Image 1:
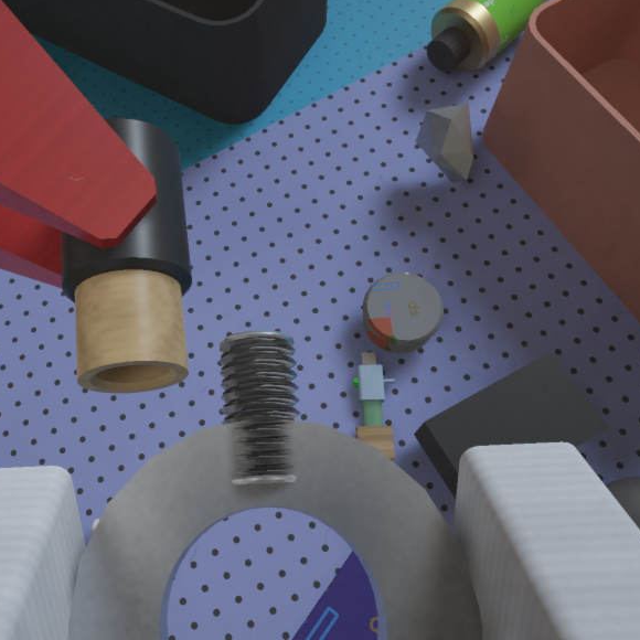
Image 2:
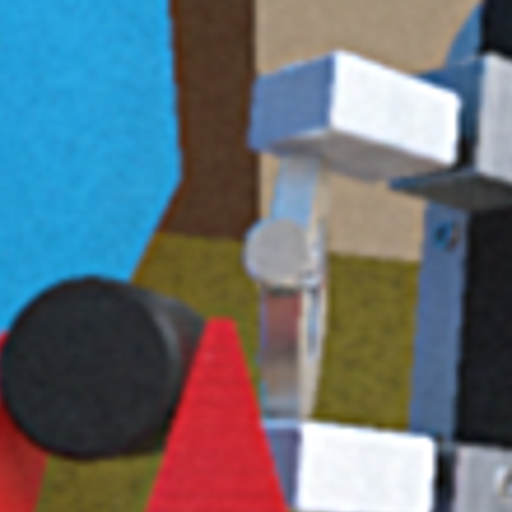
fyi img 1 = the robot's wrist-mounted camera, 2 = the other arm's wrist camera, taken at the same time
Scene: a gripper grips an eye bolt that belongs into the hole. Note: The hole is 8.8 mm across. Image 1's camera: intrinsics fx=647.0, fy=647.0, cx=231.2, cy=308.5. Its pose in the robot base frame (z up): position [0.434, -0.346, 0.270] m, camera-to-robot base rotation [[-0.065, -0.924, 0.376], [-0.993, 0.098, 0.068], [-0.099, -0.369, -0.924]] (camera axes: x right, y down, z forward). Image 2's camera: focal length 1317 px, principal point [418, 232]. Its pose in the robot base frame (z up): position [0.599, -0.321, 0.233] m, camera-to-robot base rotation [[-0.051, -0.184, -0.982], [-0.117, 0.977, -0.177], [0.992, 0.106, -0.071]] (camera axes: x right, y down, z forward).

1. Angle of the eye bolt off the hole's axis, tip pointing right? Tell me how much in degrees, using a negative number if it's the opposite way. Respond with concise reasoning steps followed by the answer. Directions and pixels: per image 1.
Tip at [256, 340]
20 mm back along its center line: [267, 546]
If it were straight, that would be at [284, 545]
The difference has a component of 15.7 px left
At about 10.75 px/mm, that's 15.7 / 10.75 = 1.5 mm
Its tail end leans asin(1.5 / 20) = 4° that way, so its tip points right
=> 4
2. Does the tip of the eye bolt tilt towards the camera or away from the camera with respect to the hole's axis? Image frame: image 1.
towards
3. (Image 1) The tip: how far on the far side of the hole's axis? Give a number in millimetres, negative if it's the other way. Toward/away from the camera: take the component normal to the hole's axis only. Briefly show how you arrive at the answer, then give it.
Image 1: tip at [256, 340], hole at [133, 378]
Image 2: tip at [277, 250], hole at [173, 377]
Let g be the gap along the axis, d the offset away from image 1's camera, and s the offset to the right in image 1
s ≈ 13.9 mm
In image 1 it looks -2.9 mm out along the axis: 0.96 g + 0.28 d - 0.03 s = -2.9
In image 2 it looks 9.5 mm out along the axis: 0.23 g - 0.97 d - 0.12 s = 9.5
Solving: g = 0.7 mm, d = -11.3 mm
=> -11.3
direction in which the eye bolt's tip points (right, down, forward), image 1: [-0.04, -0.95, 0.32]
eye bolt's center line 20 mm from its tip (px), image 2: [293, 281]
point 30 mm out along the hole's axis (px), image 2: [226, 383]
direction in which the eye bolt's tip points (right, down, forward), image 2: [0.01, -0.21, -0.98]
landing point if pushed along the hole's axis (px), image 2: [276, 249]
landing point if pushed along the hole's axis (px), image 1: [255, 334]
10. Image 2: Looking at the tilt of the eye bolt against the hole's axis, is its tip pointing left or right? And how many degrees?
3° right
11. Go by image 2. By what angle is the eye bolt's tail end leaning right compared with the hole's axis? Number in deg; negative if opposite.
-3
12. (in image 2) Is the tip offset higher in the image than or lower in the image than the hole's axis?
higher
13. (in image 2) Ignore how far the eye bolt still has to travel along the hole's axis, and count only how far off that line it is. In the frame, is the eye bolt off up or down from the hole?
up
